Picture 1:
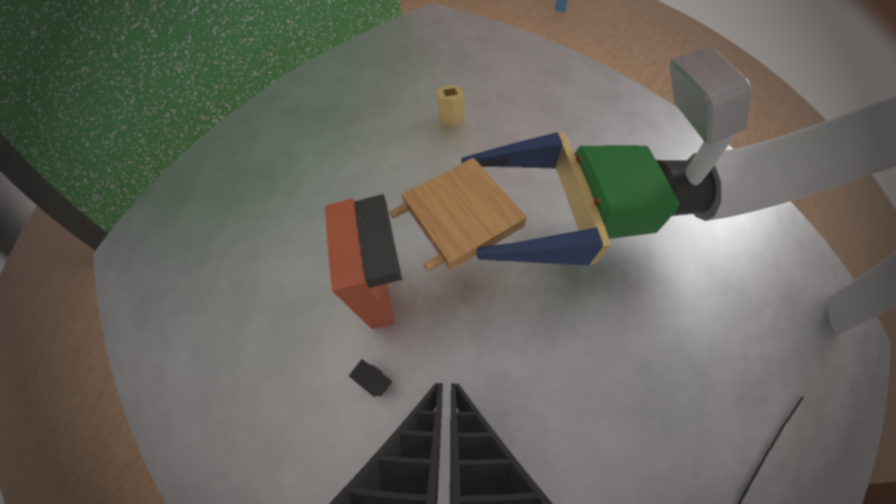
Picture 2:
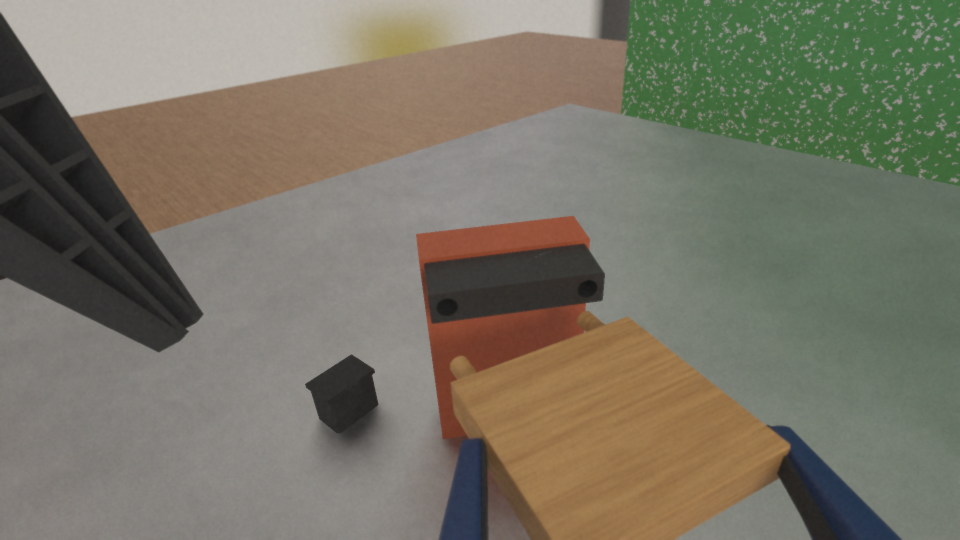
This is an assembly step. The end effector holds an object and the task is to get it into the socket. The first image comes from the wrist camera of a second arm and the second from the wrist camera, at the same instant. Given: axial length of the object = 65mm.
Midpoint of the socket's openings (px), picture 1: [392, 234]
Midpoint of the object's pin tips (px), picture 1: [407, 240]
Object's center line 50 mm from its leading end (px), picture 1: [479, 200]
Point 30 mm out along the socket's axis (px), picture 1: [445, 221]
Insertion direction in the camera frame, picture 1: [-0.97, 0.24, -0.08]
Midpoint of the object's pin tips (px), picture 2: [523, 339]
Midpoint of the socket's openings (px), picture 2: [518, 298]
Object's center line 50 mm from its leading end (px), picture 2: [637, 463]
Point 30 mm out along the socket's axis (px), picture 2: [544, 365]
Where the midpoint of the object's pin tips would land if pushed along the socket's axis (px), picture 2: [518, 324]
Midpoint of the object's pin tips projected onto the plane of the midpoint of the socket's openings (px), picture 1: [395, 243]
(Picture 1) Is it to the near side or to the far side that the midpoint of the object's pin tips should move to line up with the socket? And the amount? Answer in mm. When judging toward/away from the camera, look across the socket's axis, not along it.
Near side, 8.2 mm
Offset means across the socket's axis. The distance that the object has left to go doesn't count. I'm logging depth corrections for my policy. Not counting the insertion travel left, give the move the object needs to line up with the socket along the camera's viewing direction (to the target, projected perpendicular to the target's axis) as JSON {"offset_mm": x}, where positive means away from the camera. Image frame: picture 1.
{"offset_mm": -8.2}
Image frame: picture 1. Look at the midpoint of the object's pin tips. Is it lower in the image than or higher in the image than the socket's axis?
Lower
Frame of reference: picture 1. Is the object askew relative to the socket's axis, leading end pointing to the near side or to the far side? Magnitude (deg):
Near side, 9°
